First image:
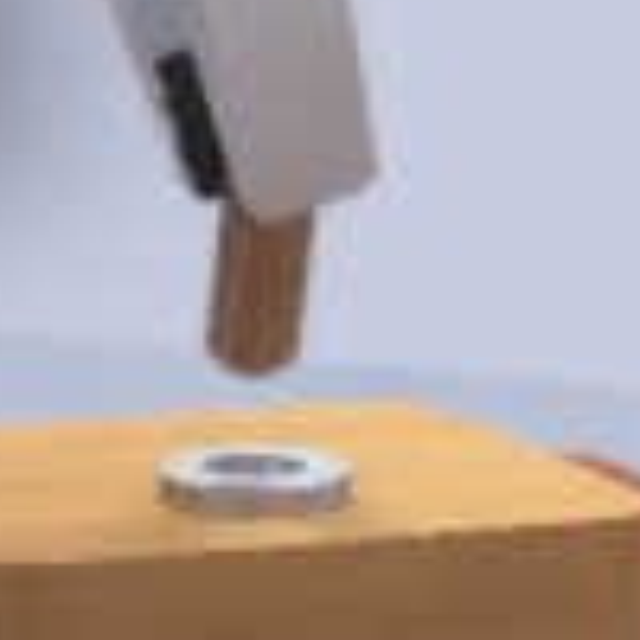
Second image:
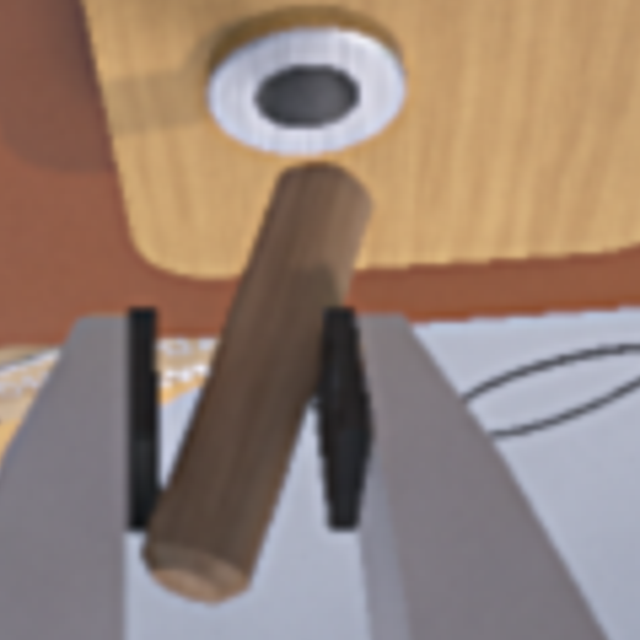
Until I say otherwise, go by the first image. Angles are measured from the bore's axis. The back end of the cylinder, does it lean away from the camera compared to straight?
No
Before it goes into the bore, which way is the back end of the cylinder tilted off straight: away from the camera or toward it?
The back end is tilted 19° toward the camera.
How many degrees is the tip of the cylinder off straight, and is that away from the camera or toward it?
19°, away from the camera
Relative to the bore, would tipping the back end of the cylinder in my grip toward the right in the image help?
No
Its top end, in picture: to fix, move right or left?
left
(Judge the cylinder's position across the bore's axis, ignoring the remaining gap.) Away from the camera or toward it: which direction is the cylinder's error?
Away from the camera.
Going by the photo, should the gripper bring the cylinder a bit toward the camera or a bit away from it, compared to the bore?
A bit toward the camera, 1 mm.
